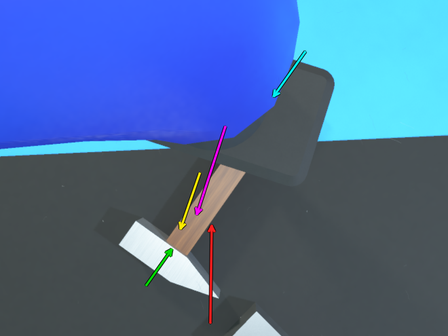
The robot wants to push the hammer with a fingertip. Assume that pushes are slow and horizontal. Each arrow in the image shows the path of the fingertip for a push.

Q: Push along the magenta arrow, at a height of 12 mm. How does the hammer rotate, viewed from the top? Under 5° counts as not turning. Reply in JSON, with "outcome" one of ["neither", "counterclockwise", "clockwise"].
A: {"outcome": "clockwise"}
